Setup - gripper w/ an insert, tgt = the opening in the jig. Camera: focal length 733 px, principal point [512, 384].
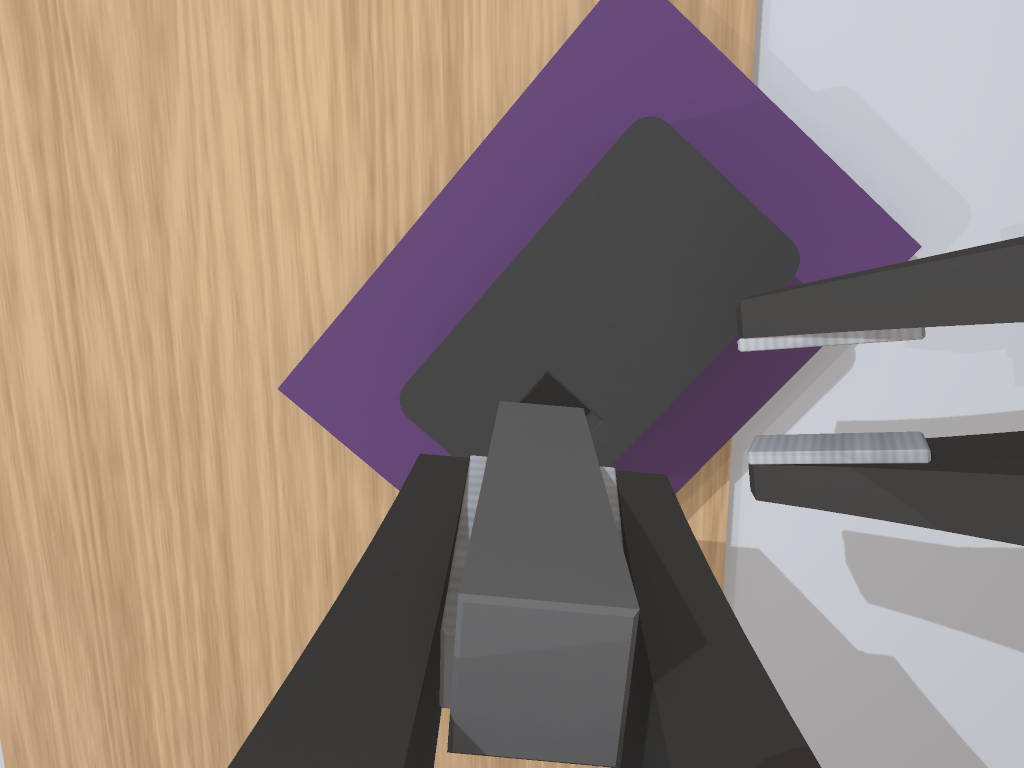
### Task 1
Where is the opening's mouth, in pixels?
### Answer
[550, 423]

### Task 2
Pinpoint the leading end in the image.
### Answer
[537, 444]

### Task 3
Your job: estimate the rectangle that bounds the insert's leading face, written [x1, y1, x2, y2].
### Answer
[496, 403, 580, 484]

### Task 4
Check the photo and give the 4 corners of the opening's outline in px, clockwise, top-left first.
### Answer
[548, 373], [601, 420], [553, 471], [500, 425]

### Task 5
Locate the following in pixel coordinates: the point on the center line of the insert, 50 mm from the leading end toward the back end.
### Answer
[539, 568]

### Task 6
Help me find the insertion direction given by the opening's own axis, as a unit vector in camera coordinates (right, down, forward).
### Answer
[0.04, -0.20, 0.98]

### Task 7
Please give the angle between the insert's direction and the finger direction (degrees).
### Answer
21°

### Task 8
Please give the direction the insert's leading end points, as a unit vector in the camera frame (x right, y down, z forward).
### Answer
[0.03, -0.20, 0.98]

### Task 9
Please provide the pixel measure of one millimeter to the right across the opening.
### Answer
4.6

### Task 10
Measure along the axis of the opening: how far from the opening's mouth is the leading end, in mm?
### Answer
Unclear from nearly end-on: about 27 to 44 mm. A side view would settle it.

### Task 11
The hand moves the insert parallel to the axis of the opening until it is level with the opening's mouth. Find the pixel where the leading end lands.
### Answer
[539, 405]

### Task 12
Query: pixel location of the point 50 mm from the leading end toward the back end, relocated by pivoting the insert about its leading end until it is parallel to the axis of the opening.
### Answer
[533, 569]

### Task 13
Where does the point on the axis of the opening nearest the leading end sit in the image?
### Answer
[552, 465]

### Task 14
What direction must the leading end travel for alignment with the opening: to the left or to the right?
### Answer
Right

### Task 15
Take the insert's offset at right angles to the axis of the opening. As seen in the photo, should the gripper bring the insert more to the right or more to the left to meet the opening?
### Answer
It should bring it more to the right.

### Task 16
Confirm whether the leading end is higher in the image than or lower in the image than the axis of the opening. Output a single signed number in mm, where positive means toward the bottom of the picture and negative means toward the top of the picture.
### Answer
-4.0

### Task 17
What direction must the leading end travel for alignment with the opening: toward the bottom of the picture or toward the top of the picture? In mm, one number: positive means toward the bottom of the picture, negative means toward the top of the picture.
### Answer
4.0

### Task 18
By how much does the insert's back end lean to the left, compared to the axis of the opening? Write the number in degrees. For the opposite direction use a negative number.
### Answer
-1

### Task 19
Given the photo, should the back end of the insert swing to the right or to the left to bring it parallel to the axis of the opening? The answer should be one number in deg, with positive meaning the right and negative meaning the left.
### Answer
-1

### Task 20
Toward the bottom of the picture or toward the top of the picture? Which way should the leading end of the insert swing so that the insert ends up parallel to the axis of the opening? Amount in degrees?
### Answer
0°

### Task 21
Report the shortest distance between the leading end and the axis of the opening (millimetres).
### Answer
4.8 mm
